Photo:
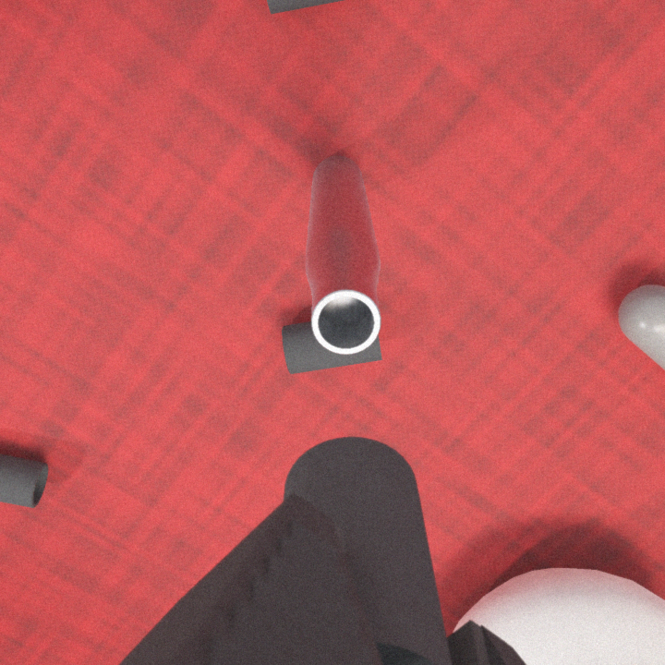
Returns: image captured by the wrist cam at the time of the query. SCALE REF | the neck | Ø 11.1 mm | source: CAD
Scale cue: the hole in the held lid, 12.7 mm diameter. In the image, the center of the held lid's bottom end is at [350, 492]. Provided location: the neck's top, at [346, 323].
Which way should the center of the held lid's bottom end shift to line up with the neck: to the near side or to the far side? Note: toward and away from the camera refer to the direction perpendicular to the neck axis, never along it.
Near side
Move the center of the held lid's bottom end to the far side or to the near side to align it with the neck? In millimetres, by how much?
5.7 mm to the near side
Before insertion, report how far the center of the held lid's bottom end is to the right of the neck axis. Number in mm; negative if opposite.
-0.6
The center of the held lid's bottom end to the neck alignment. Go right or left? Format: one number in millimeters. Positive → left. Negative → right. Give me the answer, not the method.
-0.6
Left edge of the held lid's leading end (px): [284, 495]
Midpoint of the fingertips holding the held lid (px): [347, 624]
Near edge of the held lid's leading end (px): [347, 435]
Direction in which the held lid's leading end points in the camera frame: [0.00, -0.41, 0.91]
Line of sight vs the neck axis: 23 degrees
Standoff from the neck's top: 36.4 mm
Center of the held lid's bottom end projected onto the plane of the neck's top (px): [344, 355]
